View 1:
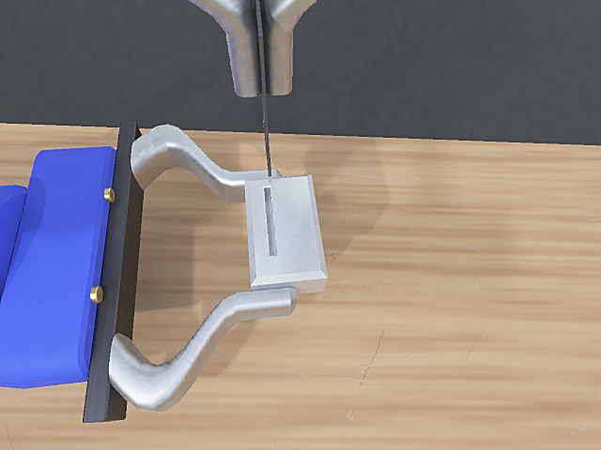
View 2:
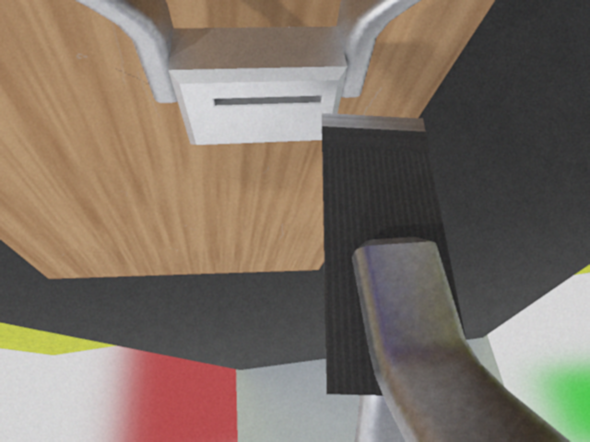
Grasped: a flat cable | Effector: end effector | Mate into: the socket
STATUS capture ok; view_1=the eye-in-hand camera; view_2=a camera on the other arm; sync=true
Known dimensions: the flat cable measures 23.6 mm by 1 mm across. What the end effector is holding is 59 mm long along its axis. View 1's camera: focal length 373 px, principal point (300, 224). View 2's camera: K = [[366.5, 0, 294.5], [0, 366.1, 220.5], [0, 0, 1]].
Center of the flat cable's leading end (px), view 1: (267, 150)
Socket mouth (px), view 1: (269, 219)
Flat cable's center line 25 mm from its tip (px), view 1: (264, 102)
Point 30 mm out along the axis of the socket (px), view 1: (265, 164)
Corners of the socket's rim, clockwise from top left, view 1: (263, 187), (270, 186), (276, 254), (269, 255)
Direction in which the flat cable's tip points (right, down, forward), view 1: [-0.05, 0.34, 0.94]
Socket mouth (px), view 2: (268, 101)
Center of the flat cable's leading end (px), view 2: (372, 117)
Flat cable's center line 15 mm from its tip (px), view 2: (377, 169)
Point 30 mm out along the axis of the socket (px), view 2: (278, 214)
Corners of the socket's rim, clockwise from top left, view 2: (213, 99), (322, 96), (321, 103), (214, 106)
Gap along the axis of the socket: 4.8 mm
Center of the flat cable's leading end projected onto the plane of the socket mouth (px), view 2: (368, 102)
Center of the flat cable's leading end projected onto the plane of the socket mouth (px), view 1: (268, 159)
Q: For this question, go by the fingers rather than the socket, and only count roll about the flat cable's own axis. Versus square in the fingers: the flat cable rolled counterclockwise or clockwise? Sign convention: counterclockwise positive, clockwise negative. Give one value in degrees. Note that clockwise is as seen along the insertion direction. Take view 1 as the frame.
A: 0.0
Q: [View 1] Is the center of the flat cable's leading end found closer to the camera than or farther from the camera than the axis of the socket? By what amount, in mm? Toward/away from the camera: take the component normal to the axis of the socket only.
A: 23.7 mm farther
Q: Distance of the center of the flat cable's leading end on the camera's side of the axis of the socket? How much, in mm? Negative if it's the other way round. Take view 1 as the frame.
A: -23.7
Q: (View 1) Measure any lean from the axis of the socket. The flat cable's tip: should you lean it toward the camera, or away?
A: toward
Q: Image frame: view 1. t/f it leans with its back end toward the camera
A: true
